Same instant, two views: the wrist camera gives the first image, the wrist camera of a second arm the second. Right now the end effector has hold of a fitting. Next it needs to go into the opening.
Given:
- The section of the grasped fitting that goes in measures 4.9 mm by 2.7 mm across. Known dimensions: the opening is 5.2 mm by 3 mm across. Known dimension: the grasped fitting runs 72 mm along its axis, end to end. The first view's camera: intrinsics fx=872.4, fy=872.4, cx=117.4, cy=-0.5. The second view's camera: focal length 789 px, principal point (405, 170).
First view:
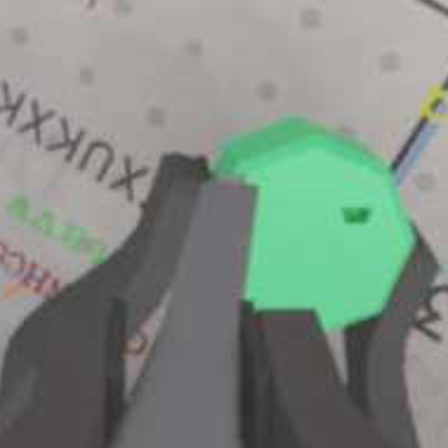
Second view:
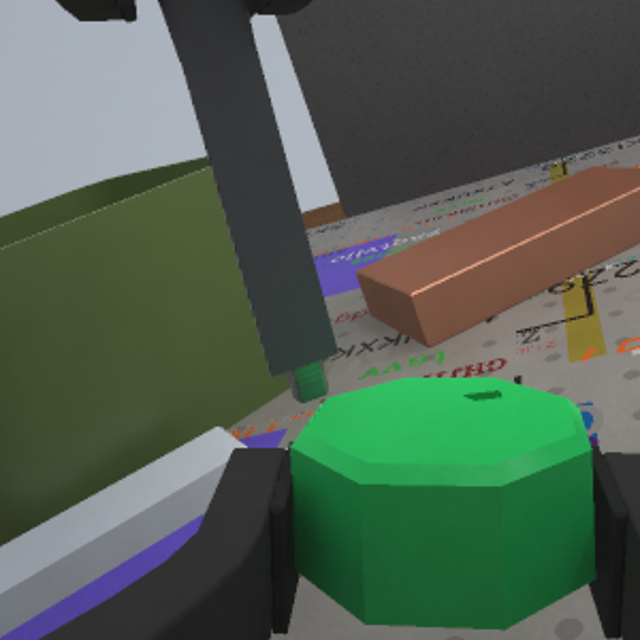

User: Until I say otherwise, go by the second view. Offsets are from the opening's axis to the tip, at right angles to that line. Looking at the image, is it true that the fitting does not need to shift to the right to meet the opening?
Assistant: No
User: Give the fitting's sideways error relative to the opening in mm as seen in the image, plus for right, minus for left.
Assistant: -22.4 mm
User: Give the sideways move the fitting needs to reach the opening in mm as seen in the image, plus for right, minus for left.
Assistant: +22.4 mm
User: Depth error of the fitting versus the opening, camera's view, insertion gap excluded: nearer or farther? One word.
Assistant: farther
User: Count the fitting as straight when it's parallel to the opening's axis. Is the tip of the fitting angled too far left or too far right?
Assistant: Too far right
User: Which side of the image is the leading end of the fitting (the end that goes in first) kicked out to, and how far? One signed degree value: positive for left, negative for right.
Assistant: -12°
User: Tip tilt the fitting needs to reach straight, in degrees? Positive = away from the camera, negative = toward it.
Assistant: -8°
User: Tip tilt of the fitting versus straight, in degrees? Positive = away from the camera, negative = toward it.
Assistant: +8°
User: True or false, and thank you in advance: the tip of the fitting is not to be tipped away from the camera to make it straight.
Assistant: True
